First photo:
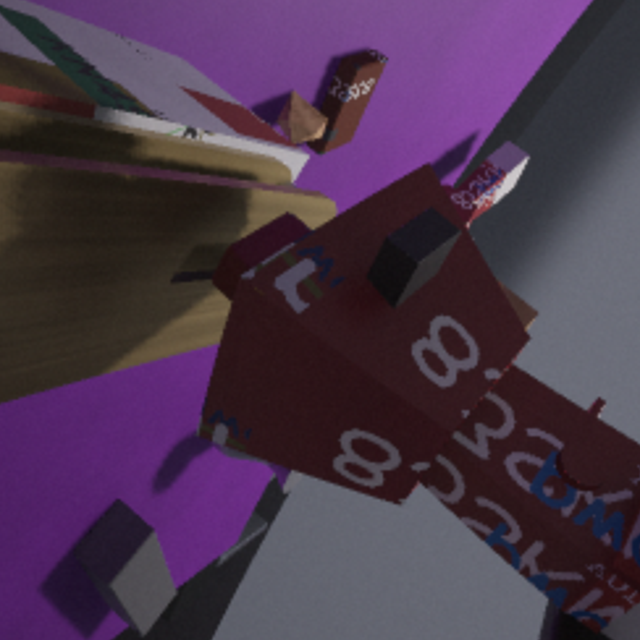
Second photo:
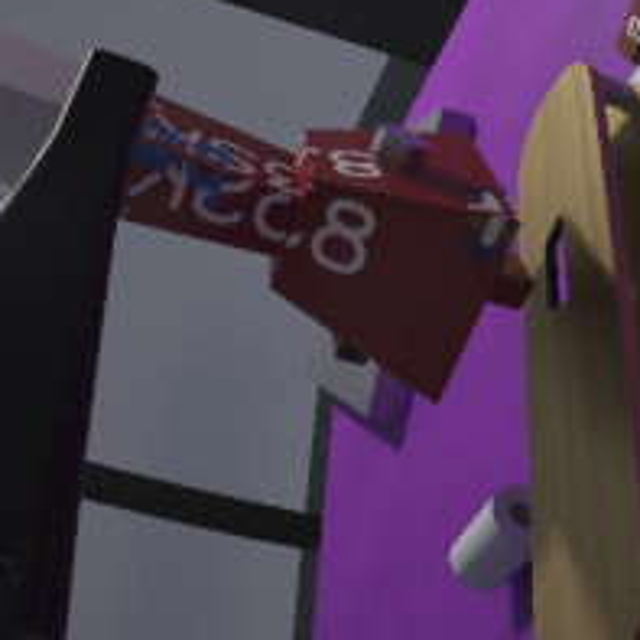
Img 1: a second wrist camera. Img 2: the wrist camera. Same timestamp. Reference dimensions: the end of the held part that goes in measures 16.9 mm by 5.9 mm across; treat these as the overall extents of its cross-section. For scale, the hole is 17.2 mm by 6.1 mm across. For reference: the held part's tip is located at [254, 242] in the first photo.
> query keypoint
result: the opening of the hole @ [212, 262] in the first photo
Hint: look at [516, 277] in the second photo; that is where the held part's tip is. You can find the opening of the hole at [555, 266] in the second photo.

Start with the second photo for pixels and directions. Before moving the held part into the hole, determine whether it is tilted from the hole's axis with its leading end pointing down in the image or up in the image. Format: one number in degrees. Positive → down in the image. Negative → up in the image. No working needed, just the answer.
2

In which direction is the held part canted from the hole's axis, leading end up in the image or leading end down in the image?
Down

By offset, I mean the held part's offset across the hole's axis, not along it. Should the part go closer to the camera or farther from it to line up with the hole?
Closer

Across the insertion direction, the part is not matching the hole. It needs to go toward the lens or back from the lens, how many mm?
Toward the lens, 4.9 mm.

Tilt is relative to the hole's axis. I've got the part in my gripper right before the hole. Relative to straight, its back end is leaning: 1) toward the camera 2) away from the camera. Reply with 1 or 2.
1

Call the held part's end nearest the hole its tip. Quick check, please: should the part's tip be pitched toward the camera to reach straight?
Yes

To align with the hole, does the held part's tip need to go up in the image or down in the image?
Up

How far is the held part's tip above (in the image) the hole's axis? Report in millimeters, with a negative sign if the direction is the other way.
-3.3

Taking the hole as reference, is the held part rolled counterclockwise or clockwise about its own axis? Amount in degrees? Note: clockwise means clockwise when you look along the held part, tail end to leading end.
28 degrees counterclockwise

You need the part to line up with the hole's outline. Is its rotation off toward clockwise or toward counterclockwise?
It's off toward counterclockwise.
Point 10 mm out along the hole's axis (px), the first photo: [262, 303]
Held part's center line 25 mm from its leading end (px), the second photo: [370, 231]
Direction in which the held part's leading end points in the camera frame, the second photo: [0.89, 0.32, 0.32]
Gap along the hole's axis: 4.0 mm
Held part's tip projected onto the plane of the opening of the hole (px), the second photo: [538, 283]
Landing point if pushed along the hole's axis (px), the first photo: [234, 226]

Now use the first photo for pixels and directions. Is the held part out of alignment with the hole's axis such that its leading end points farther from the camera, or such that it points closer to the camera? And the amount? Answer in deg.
1 degree closer
